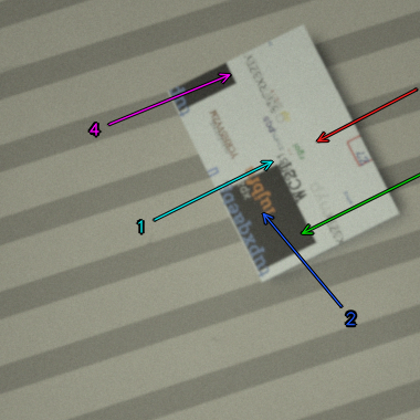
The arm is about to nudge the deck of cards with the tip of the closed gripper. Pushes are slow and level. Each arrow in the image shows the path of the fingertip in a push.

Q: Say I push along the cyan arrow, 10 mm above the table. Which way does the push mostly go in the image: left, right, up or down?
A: right

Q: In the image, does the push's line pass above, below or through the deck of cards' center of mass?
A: Through it

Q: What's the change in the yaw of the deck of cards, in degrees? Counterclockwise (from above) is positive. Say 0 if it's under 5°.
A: 0
